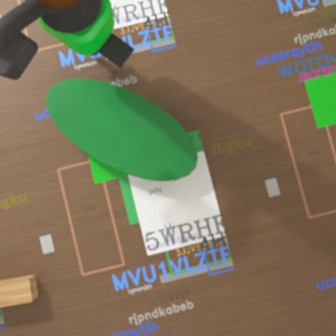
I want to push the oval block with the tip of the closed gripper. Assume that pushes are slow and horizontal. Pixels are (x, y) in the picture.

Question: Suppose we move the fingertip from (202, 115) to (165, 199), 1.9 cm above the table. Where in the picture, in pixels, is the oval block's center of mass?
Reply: (122, 130)

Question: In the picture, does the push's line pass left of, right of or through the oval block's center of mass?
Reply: Right of it

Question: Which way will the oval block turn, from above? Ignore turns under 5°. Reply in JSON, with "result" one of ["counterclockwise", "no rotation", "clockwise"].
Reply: {"result": "clockwise"}
